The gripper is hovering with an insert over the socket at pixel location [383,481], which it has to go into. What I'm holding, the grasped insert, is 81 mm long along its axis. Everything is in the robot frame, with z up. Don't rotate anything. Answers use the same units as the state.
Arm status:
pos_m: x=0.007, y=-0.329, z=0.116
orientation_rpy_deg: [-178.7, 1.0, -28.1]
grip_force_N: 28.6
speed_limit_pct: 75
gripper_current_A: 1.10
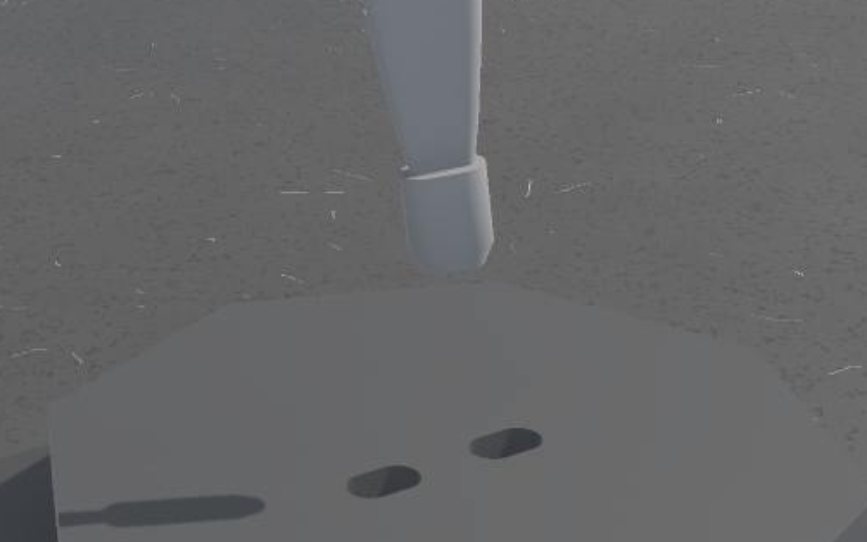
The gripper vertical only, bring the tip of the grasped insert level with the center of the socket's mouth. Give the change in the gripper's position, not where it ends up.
x=0.000, y=0.000, z=-0.027
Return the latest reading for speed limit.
75%
